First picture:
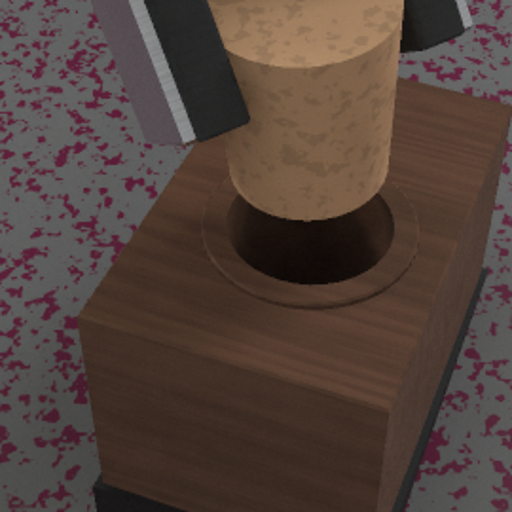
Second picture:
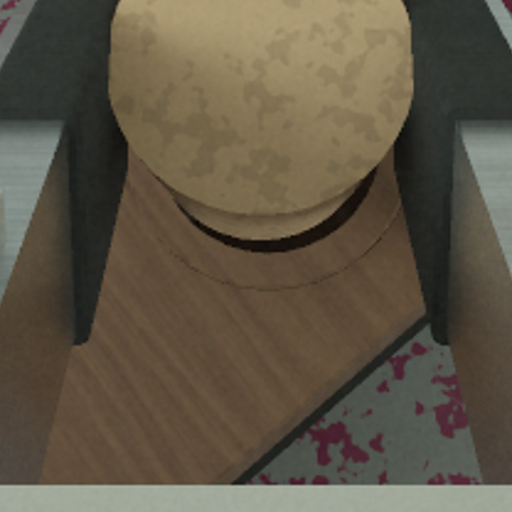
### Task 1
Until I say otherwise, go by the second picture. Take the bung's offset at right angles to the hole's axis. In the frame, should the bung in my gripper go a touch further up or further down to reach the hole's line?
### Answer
up
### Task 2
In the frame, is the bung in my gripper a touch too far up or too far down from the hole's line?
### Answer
down
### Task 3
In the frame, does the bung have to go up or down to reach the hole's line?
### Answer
It has to go up in the frame.
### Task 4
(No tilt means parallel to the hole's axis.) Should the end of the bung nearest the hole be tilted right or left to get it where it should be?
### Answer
right
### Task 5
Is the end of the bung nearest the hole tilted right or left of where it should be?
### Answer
left
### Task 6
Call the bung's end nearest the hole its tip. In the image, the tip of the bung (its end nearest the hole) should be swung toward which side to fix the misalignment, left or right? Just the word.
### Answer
right
